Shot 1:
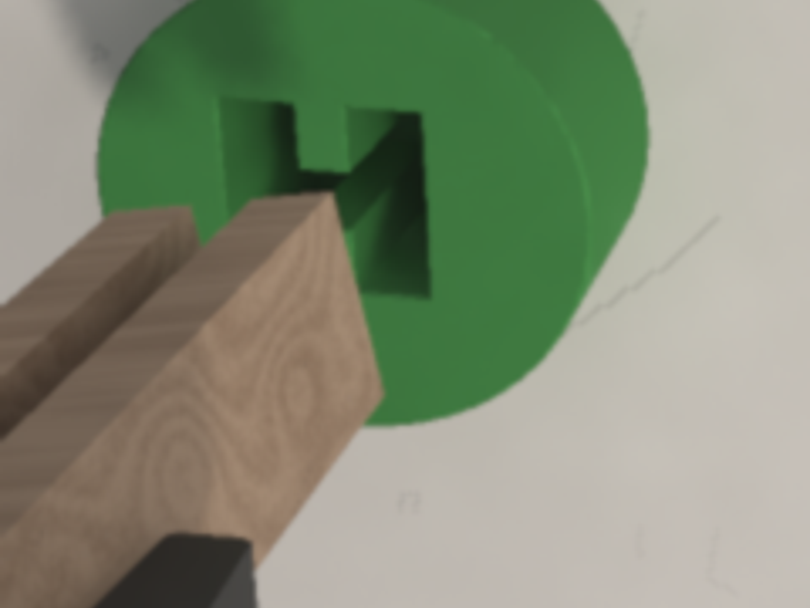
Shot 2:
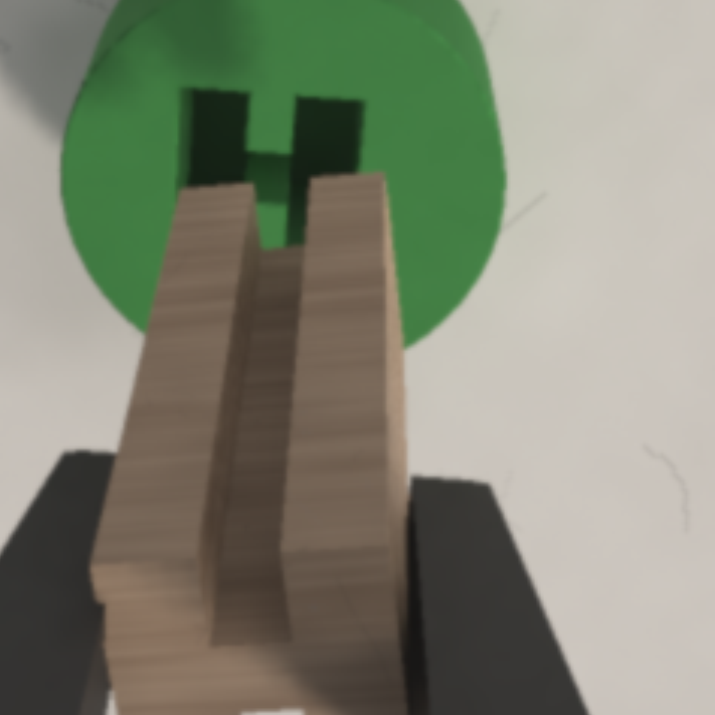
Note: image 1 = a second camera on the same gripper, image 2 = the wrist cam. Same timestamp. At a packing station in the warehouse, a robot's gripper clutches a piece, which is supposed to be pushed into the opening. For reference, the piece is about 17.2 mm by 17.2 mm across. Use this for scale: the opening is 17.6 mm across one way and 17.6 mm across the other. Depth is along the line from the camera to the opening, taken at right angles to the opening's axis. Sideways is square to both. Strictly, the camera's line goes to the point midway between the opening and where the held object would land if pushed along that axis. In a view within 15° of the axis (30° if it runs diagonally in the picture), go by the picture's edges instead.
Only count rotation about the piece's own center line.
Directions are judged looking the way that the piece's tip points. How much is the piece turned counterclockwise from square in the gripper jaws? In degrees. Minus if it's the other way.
+10
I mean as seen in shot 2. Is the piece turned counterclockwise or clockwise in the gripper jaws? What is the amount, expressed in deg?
counterclockwise, 10°
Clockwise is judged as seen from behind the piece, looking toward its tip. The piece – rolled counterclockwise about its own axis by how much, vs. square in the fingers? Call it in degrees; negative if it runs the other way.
+10
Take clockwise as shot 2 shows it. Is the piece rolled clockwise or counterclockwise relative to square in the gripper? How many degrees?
counterclockwise, 10°
